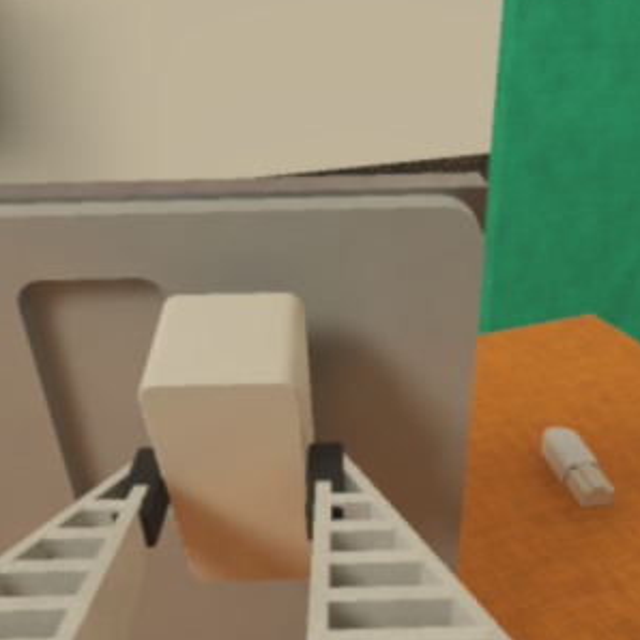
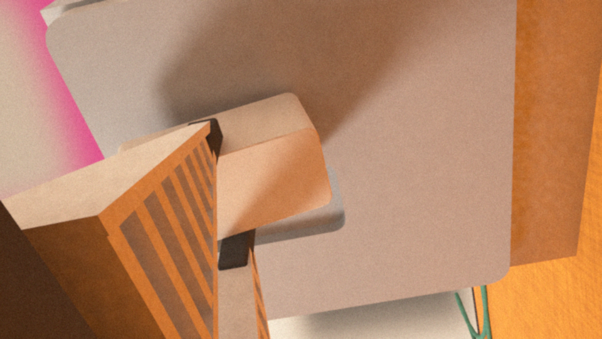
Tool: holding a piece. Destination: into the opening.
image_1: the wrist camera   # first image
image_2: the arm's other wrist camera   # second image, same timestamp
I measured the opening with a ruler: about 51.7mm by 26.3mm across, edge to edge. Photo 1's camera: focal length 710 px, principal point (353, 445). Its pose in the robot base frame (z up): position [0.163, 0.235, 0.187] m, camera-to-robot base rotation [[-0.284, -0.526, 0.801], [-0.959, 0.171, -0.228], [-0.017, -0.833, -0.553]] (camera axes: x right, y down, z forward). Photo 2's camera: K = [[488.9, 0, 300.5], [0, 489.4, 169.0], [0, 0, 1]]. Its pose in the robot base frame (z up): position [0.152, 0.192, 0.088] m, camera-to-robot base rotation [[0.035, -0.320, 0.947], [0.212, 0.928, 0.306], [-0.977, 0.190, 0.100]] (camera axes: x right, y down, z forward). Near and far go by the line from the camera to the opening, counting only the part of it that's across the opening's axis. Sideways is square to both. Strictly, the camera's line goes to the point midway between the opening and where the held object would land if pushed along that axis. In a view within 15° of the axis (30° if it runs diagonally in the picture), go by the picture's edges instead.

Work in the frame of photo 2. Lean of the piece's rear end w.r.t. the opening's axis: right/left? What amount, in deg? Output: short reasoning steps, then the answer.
Leading end at (219, 152)
20 mm back along its center line: (227, 193)
If it were straight, that would be at (209, 197)
The difference has a component of 16.7 px right
At about 4.32 px/mm, that's 16.7 / 4.32 = 3.9 mm
Its rear end leans asin(3.9 / 20) = 11° that way, so its leading end points left
Answer: right, 11°

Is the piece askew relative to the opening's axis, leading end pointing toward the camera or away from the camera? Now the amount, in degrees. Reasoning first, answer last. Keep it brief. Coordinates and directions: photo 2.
Leading end at (219, 152)
20 mm back along its center line: (227, 193)
If it were straight, that would be at (209, 197)
The difference has a component of 5.2 px toward the camera
At about 3.41 px/mm, that's 5.2 / 3.41 = 1.5 mm
Its rear end leans asin(1.5 / 20) = 4° that way, so its leading end points away from the camera
Answer: away, 4°

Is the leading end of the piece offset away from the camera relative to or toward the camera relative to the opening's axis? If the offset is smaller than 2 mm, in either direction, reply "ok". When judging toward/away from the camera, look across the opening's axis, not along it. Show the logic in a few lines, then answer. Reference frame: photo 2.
Photo 2: leading end at (219, 152), opening at (257, 212)
Photo 1: leading end at (249, 405), opening at (118, 410)
Let g be the gap along the axis, d the offset away from photo 2's camera, and s the offset to the right in photo 2
s ≈ -13.0 mm
In photo 2 it looks -15.0 mm out along the axis: 0.62 g + 0.78 d + 0.05 s = -15.0
In photo 1 it looks 20.0 mm across the axis (right is positive): -0.99 d + 0.17 s = 20.0
Solving: g = 5.1 mm, d = -22.4 mm
Answer: toward

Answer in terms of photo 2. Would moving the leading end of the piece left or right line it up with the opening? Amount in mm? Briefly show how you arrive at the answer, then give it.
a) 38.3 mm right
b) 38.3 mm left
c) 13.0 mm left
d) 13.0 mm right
Leading end at (219, 152), opening at (257, 212)
Gap along the axis ≈ 5.1 mm
Pushed straight in, it lands at (221, 143)
Its miss has a component of 45.0 px left
Scale that way ≈ 3.46 px/mm
Offset = 45.0 / 3.46 = 13.0 mm
Answer: d
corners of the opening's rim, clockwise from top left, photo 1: (10, 281), (165, 277), (205, 514), (80, 518)
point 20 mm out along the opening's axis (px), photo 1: (88, 471)
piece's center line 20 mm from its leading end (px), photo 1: (239, 489)
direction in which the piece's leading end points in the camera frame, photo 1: [-0.02, -0.71, 0.70]
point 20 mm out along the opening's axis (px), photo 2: (253, 258)
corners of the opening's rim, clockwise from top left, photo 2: (161, 194), (333, 160), (348, 229), (191, 257)
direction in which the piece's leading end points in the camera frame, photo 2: [-0.23, -0.51, 0.83]
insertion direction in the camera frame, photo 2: [-0.02, -0.55, 0.83]
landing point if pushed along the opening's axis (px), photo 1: (252, 391)

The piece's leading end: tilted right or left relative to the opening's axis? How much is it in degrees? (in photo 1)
left, 5°

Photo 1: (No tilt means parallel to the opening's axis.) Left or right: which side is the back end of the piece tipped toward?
Right
